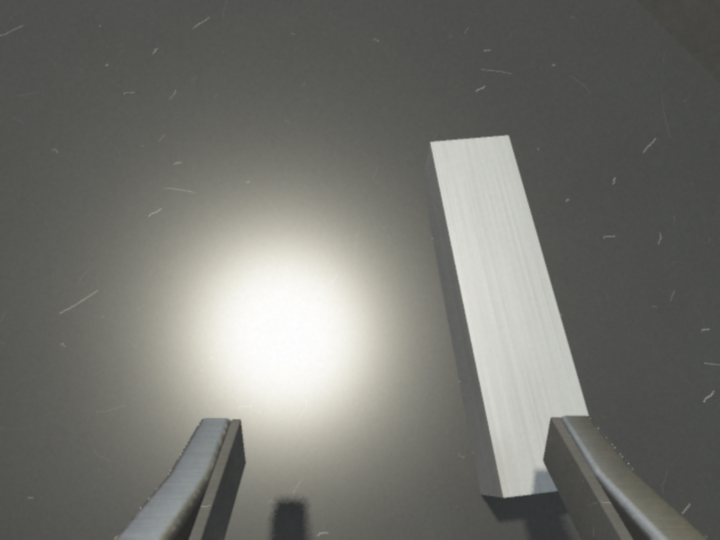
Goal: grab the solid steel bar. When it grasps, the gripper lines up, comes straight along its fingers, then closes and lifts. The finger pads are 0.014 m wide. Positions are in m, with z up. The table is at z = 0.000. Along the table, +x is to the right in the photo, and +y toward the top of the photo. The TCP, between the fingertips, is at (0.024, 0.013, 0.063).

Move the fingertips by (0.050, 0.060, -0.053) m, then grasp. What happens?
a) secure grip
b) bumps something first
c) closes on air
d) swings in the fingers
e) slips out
a

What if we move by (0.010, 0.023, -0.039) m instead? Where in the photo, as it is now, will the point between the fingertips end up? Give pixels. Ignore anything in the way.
(413, 377)

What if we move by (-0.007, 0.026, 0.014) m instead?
(370, 324)

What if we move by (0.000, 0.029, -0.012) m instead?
(389, 340)

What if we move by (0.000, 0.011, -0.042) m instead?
(385, 413)

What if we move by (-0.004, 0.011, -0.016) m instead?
(378, 405)

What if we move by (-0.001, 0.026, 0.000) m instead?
(387, 340)

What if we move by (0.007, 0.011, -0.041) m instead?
(407, 414)

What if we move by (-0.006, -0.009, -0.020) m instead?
(368, 477)
